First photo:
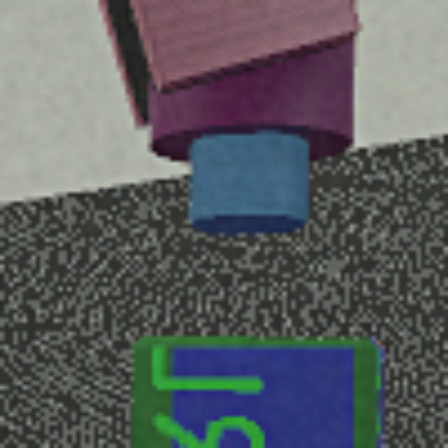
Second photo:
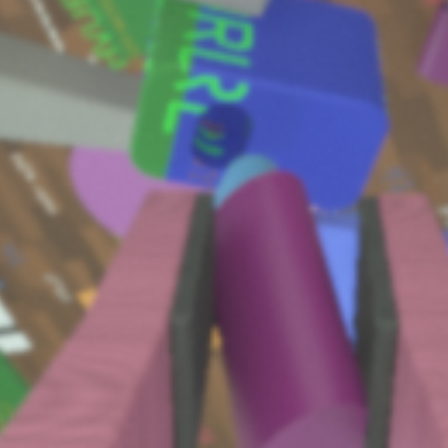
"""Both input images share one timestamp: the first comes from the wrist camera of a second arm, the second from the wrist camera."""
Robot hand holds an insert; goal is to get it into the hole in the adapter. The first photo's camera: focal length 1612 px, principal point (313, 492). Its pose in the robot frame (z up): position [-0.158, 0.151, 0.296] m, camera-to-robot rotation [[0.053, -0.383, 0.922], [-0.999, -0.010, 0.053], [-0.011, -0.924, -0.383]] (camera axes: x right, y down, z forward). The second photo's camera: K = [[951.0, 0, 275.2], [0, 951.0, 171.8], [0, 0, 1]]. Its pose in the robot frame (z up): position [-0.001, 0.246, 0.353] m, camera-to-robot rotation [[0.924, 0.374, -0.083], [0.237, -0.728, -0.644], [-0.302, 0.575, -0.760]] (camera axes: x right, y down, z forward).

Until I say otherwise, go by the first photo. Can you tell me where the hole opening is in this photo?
(260, 338)

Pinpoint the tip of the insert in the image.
(248, 224)

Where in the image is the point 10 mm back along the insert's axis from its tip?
(251, 118)

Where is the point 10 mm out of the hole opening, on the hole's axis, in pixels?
(260, 225)

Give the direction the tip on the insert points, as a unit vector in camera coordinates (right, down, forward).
[-0.02, 0.99, -0.12]

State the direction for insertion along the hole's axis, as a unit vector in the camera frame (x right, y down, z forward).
[-0.01, 1.00, 0.09]

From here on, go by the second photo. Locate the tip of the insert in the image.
(244, 183)

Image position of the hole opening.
(221, 137)

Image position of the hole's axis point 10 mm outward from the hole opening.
(217, 185)

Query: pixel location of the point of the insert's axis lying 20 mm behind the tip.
(273, 306)

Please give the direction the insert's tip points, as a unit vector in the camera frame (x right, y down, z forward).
[-0.19, -0.69, 0.70]

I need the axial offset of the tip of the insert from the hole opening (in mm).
10.3

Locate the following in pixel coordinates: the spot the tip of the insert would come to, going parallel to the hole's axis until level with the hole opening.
(247, 133)

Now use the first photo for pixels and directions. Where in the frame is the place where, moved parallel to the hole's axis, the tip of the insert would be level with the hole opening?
(247, 338)

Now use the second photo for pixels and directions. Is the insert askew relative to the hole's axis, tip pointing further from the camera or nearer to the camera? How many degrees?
2° nearer

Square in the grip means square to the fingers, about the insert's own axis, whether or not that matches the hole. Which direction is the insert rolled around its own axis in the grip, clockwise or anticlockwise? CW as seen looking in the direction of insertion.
Clockwise

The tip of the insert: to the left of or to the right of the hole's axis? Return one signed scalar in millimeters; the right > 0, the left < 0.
3.5

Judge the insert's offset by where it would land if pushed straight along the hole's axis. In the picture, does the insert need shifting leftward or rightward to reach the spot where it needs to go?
It needs shifting leftward.

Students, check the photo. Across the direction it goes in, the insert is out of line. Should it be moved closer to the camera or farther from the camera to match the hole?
Farther

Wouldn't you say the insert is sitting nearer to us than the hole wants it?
Yes

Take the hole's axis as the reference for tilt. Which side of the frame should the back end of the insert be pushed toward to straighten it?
Left

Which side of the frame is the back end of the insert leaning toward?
Right

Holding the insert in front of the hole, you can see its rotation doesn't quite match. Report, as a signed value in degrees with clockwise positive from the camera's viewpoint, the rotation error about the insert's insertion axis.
+9 degrees

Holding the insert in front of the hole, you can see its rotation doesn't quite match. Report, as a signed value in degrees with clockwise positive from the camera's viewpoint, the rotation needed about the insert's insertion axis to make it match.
-9 degrees
